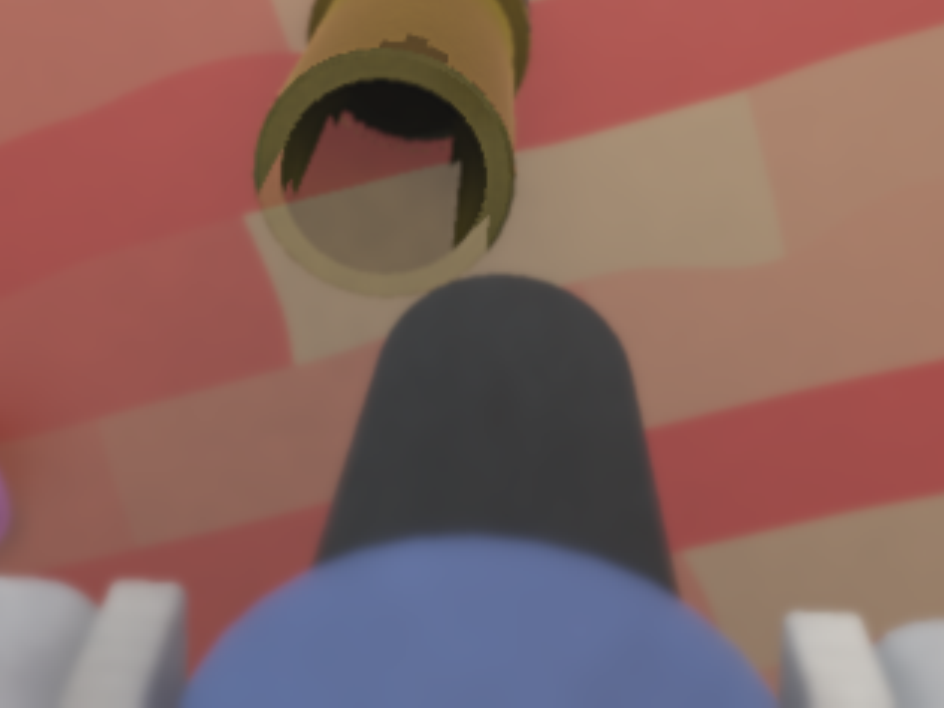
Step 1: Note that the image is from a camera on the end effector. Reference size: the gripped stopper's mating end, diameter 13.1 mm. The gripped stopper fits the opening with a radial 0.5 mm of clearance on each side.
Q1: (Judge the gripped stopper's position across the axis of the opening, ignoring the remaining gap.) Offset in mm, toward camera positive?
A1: 2 mm
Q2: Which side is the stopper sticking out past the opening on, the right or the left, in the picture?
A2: right
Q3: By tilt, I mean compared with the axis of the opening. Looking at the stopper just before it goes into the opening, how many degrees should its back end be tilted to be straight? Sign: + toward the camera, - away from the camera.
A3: +2°
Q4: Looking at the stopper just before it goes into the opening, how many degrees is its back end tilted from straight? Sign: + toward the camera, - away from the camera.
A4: -2°
